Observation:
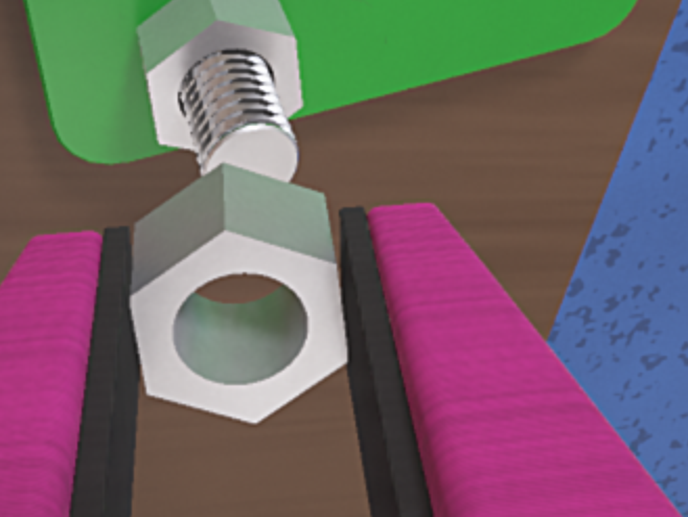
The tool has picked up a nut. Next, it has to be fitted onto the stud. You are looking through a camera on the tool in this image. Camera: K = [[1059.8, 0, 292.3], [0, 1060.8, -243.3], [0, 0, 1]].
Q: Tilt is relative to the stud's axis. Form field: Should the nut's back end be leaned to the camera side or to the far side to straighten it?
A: The back end should be leaned 8° to the far side.
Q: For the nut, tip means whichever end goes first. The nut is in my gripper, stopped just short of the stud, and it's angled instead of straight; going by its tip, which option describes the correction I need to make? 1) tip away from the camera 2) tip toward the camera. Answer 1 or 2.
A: 2
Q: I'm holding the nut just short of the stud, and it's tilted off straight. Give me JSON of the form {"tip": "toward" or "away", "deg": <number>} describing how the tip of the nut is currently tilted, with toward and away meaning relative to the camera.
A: {"tip": "away", "deg": 8}
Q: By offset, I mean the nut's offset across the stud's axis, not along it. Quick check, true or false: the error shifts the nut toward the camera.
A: True
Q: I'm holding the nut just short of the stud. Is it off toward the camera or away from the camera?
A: It's off toward the camera.
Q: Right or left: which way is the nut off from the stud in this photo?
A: It's off to the left.
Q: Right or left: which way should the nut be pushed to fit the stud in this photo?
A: It should be pushed to the right.
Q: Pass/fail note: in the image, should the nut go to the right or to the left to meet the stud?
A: To the right
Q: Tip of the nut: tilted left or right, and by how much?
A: Right by 9°
